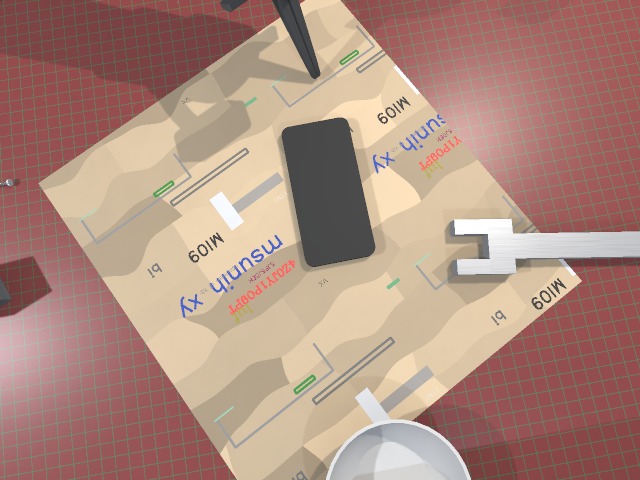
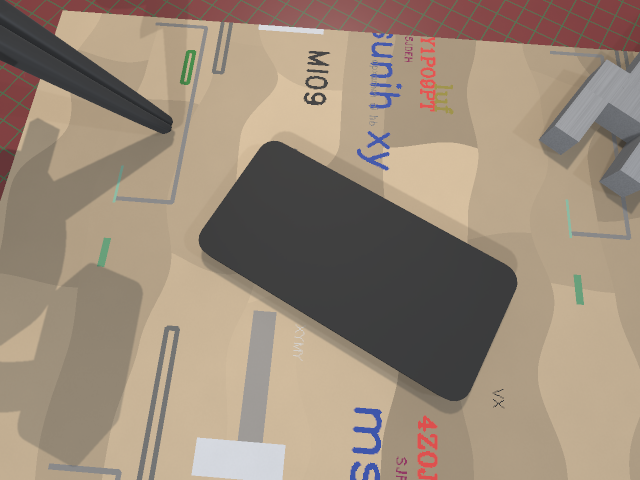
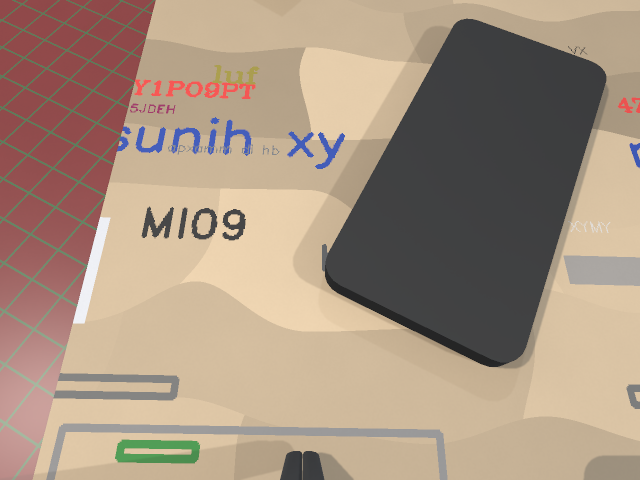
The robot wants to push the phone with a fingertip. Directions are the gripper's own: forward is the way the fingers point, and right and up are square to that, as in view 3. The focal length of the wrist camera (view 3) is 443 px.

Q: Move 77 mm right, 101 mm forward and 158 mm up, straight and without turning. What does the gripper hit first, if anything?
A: The phone
